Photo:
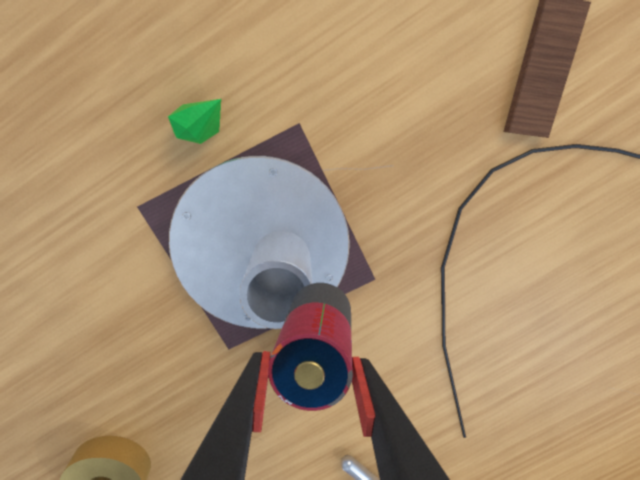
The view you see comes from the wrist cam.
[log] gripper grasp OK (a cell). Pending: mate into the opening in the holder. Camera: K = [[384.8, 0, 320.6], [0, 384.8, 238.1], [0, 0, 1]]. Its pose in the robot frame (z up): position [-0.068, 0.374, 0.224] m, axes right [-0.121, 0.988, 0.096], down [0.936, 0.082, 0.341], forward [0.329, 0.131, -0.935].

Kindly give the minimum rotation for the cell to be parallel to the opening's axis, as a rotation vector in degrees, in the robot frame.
[-8, 3, 0]

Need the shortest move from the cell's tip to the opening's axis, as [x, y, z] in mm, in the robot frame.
[0.1, -19.8, -1.0]

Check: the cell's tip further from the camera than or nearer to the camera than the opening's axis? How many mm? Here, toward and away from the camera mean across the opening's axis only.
Further, 2 mm

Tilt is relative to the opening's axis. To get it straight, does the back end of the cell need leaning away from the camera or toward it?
Away from the camera

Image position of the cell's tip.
(321, 310)

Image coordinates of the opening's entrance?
(276, 295)

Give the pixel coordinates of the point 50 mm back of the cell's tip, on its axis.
(309, 373)

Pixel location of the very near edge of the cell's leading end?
(321, 282)

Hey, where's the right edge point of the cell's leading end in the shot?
(351, 312)

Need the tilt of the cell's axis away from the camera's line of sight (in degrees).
23°

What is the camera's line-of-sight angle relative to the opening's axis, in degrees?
24°

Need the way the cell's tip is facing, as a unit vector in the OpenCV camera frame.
[0.07, -0.20, 0.98]

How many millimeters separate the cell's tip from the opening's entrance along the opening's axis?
12 mm

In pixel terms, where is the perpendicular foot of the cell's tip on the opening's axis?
(274, 307)

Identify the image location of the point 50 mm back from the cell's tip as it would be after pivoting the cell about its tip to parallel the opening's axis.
(330, 383)

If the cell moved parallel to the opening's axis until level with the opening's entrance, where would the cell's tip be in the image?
(319, 299)
